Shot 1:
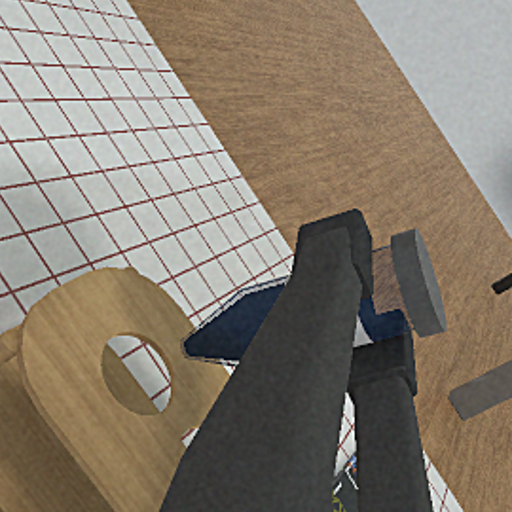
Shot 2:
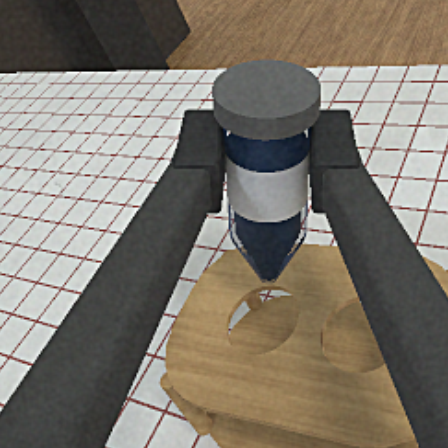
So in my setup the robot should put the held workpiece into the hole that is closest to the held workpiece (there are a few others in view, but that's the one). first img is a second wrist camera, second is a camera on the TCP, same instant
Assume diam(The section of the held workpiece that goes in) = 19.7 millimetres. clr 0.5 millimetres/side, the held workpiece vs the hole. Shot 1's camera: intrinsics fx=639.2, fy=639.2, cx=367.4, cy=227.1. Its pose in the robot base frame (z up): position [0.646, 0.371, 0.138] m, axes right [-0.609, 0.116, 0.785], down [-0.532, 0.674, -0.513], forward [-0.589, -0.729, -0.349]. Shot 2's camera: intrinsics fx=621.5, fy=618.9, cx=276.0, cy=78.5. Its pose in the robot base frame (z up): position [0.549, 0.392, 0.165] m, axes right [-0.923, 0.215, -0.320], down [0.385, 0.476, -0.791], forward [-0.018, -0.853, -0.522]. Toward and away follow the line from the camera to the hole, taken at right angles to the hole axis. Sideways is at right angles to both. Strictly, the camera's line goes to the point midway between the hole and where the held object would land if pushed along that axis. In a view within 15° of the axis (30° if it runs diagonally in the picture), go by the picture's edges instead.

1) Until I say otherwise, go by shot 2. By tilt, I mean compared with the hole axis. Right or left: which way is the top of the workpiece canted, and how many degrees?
Right, 17.6 degrees
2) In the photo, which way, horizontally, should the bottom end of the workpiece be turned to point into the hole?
Right
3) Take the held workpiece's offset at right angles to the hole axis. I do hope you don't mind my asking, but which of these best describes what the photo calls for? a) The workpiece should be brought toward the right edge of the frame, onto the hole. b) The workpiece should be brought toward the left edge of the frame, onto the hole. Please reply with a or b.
b
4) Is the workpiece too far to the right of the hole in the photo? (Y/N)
Y
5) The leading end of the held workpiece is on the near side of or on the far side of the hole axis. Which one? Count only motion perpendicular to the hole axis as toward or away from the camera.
far side
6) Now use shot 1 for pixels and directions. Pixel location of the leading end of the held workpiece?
[185, 348]
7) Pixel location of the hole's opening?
[140, 372]
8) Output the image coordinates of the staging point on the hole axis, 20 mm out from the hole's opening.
[200, 333]
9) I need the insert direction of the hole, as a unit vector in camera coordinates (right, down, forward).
[-0.78, 0.51, 0.35]
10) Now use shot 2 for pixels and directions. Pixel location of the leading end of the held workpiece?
[268, 276]
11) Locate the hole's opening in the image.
[262, 318]
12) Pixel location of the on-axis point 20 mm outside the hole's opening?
[235, 271]
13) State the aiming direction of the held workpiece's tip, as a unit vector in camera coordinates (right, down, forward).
[0.00, 0.85, 0.53]
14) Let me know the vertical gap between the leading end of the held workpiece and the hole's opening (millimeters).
8.0
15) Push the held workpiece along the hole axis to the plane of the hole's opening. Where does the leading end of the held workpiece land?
[278, 294]
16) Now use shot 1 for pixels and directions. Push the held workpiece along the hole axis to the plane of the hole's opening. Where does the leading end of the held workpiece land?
[163, 363]
